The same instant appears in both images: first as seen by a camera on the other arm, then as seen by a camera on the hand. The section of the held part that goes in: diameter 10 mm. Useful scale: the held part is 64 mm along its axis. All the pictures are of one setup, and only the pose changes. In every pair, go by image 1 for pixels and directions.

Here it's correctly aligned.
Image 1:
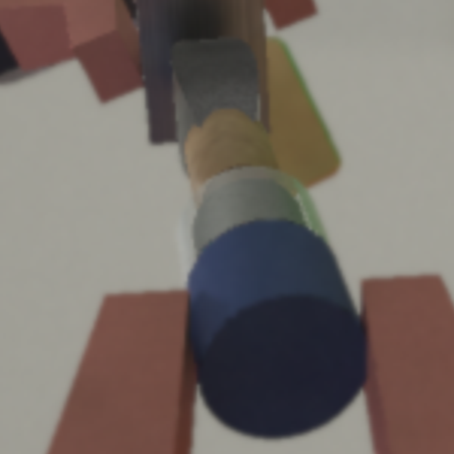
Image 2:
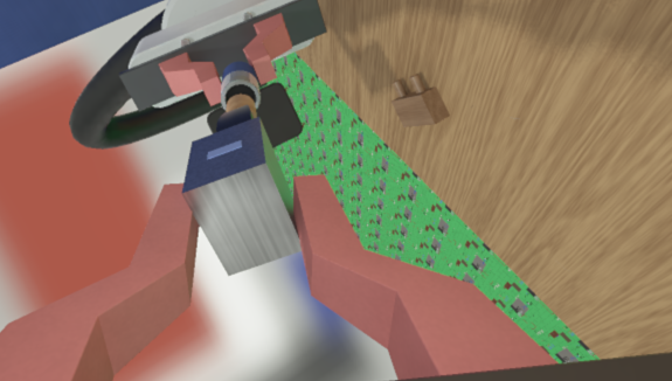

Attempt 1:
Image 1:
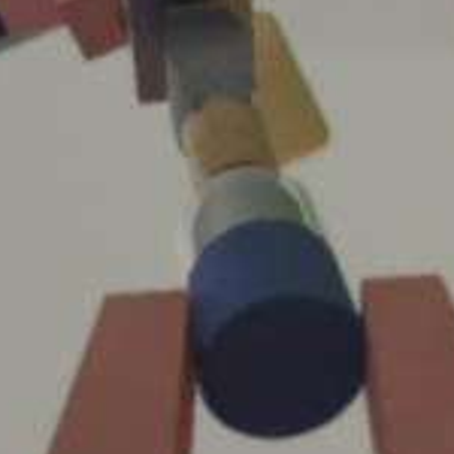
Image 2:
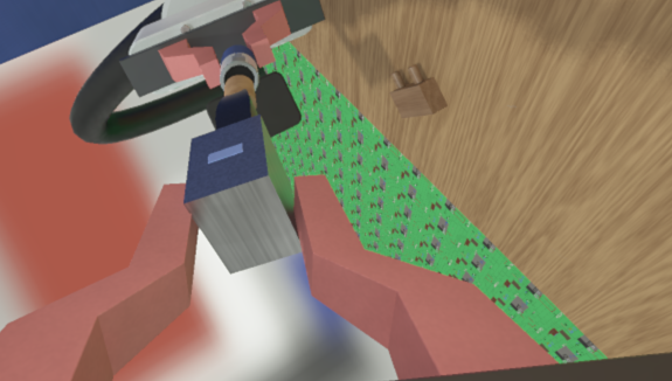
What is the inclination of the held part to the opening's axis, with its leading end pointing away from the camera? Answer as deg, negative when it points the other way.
8

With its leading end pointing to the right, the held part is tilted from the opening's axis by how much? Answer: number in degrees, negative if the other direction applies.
1

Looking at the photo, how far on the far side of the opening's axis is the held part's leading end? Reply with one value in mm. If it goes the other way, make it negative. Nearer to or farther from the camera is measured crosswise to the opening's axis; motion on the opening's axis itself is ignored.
1.9
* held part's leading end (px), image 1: (240, 190)
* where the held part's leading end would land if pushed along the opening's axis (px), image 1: (254, 243)
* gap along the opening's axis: 12.1 mm

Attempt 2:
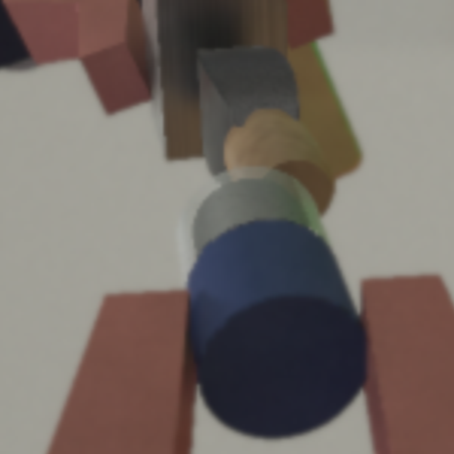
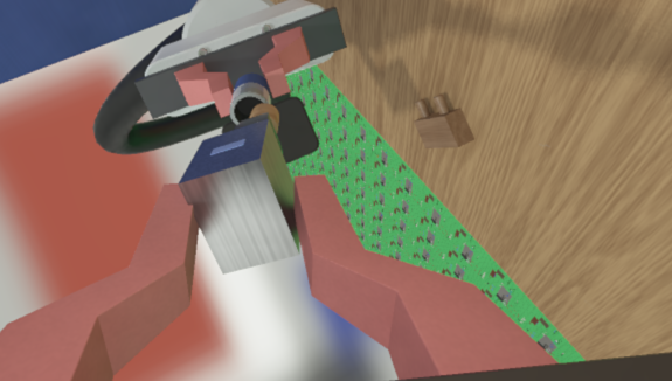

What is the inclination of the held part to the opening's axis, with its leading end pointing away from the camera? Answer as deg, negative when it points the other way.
-2

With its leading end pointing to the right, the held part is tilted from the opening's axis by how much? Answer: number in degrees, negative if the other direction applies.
4

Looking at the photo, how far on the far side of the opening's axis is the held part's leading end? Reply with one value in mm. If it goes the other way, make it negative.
-1.6
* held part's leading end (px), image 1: (293, 196)
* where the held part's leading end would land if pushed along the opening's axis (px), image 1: (294, 199)
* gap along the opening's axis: 0.5 mm

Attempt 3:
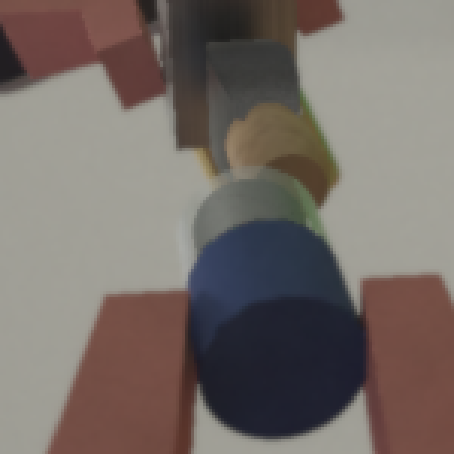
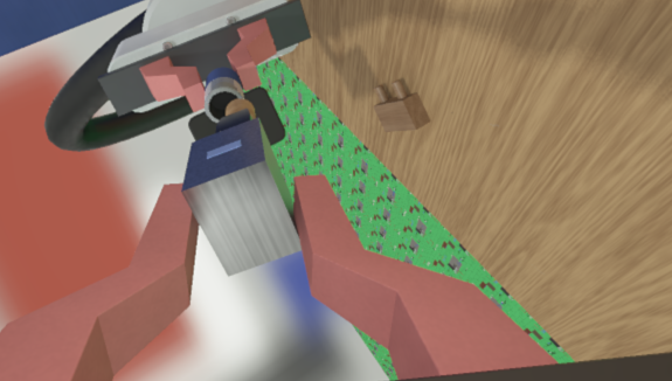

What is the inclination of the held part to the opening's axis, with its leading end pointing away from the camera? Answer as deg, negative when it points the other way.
-2

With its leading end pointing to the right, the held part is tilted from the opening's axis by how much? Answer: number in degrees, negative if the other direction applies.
2

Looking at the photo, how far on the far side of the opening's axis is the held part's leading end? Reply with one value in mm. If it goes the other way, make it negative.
-0.9
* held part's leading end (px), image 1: (289, 190)
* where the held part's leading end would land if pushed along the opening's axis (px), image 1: (295, 205)
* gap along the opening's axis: 3.4 mm

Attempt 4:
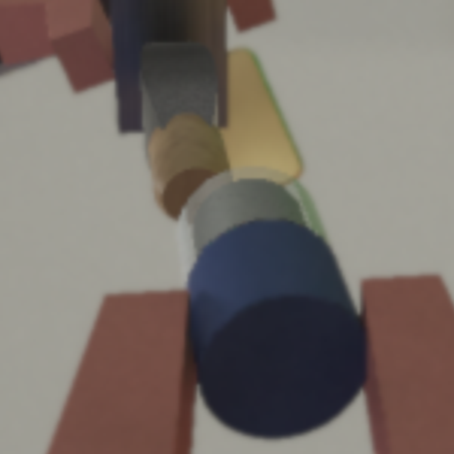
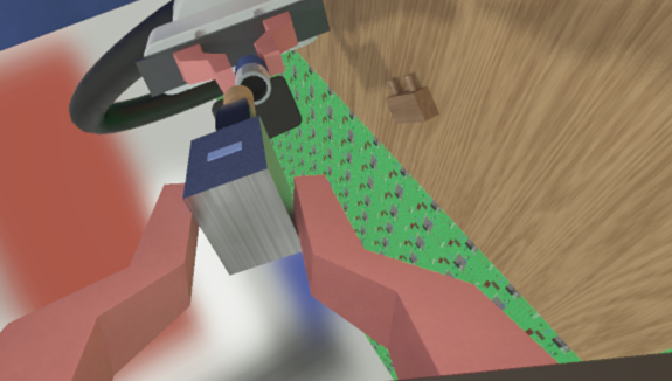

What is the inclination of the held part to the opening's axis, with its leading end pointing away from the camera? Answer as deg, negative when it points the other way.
3

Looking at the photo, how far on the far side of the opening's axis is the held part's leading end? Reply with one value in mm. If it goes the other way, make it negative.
7.1
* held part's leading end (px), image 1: (195, 197)
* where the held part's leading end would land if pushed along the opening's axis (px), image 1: (213, 297)
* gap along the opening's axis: 23.0 mm

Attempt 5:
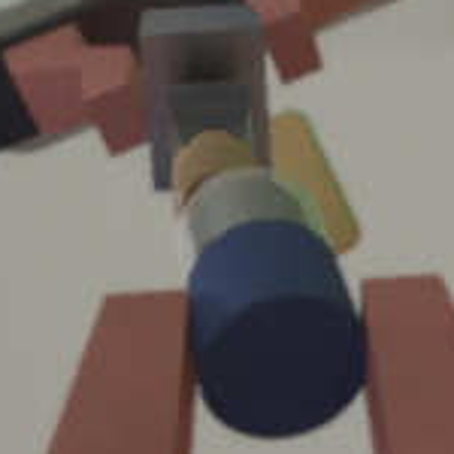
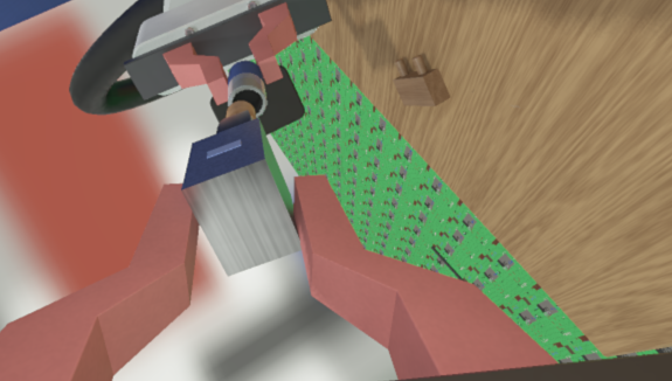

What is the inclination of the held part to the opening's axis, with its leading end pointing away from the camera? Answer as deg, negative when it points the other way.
-9

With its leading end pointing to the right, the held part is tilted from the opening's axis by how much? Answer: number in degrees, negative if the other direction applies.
-2

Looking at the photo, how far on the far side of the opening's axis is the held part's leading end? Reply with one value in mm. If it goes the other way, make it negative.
1.1
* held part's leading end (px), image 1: (219, 207)
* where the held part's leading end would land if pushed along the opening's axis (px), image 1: (227, 243)
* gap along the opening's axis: 7.9 mm
